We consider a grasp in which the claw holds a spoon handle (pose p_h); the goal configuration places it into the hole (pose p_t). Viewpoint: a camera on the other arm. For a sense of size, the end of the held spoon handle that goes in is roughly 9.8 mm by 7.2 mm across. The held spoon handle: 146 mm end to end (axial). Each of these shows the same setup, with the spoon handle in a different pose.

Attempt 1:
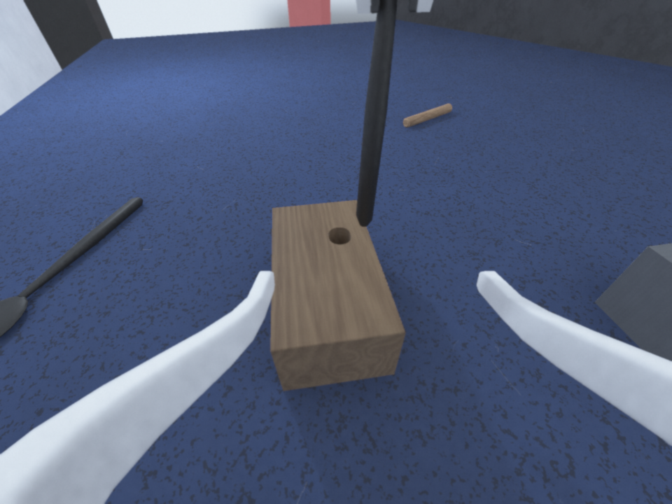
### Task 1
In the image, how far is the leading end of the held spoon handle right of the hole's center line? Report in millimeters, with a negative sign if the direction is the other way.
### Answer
12
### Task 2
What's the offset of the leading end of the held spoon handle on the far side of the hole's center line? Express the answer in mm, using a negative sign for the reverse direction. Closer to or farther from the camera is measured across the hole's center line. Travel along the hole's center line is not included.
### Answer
-6
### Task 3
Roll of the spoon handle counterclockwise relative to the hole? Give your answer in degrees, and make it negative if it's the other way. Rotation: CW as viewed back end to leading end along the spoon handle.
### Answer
4

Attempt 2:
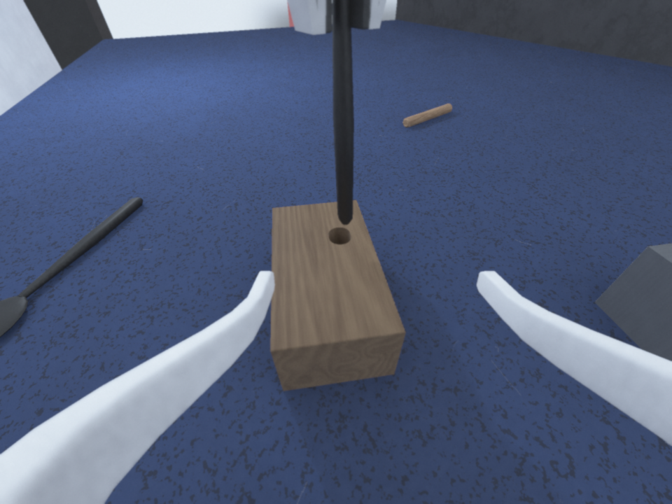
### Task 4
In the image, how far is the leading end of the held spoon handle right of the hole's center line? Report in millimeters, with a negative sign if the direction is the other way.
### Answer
3
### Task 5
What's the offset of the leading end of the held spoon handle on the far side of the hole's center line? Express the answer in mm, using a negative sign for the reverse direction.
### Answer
-2
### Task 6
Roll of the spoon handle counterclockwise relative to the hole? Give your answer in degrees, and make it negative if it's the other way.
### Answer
0

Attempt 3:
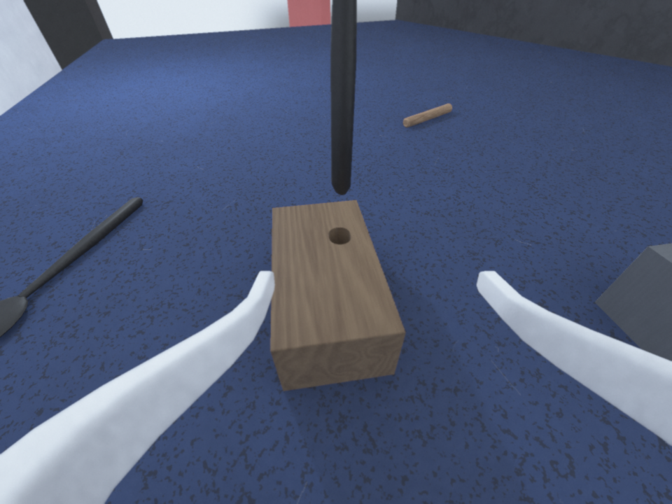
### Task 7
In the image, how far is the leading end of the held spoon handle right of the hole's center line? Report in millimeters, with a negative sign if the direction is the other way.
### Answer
1
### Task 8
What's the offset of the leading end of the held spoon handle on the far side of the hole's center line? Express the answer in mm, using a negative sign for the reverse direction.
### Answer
-2
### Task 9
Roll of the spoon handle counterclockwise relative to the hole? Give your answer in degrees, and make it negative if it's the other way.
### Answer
30

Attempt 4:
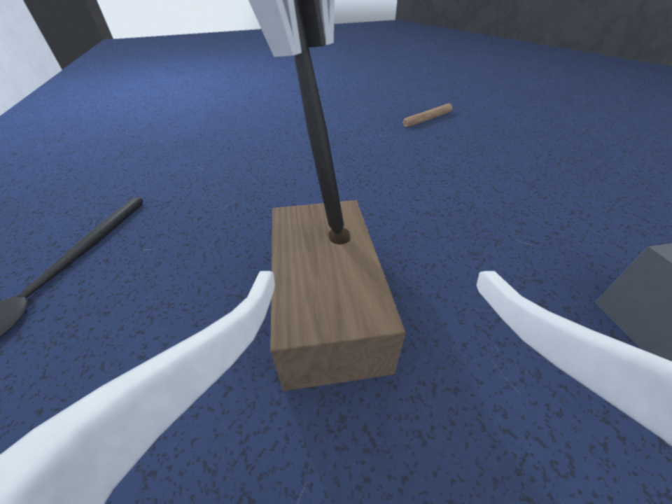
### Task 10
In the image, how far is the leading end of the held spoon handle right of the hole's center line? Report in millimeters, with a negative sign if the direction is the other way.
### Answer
-1
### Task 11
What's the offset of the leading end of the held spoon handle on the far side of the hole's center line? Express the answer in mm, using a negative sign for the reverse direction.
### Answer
1
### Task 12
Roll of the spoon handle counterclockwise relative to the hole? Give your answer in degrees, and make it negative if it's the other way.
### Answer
20

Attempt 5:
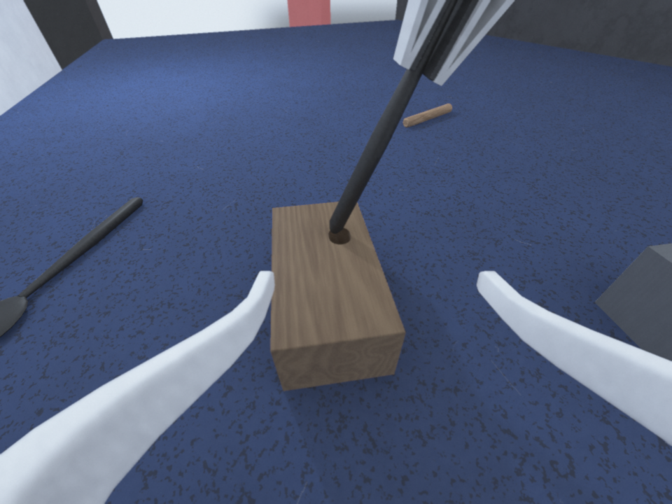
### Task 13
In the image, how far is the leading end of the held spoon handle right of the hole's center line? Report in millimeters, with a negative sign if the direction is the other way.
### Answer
-3
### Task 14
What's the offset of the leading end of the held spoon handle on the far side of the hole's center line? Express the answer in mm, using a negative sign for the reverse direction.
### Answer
3
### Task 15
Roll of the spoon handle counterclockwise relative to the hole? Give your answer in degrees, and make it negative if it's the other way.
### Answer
6

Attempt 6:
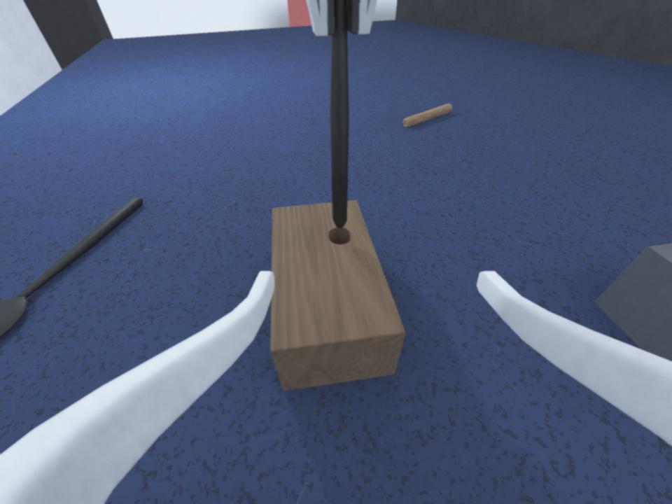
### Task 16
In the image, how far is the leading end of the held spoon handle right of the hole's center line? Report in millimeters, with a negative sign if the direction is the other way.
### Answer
0
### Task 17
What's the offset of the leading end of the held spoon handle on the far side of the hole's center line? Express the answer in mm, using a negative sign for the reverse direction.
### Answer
0
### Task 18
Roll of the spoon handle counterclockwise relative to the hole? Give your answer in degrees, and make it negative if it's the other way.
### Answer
0

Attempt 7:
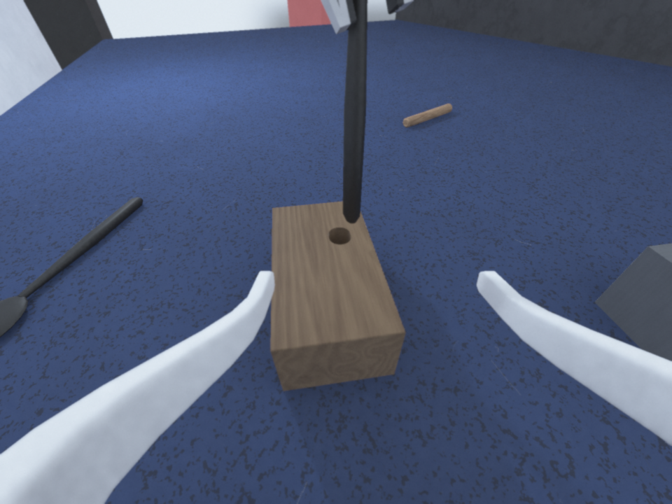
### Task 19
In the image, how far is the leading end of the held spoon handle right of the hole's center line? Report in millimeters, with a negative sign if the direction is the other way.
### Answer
6
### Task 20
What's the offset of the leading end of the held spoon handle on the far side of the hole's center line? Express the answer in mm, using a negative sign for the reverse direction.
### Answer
1
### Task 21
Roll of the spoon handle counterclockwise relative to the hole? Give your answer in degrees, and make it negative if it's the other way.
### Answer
30

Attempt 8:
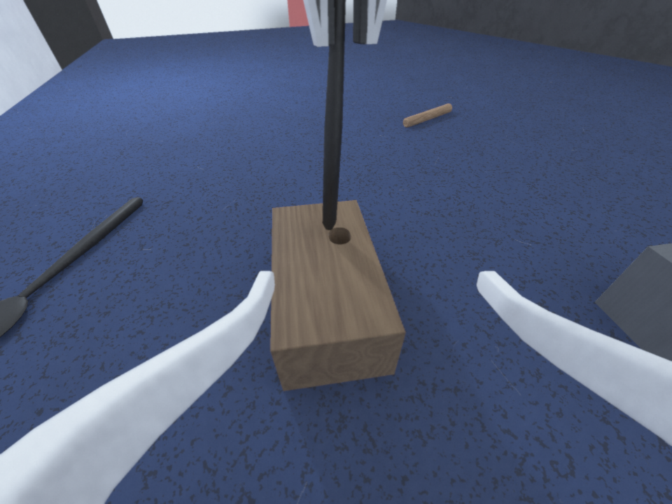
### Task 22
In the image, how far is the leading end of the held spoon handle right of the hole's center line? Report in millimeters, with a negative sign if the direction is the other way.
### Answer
-6
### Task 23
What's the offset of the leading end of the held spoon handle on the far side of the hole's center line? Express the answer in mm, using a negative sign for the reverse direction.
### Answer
2
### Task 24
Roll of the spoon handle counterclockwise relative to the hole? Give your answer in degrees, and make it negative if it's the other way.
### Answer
-17
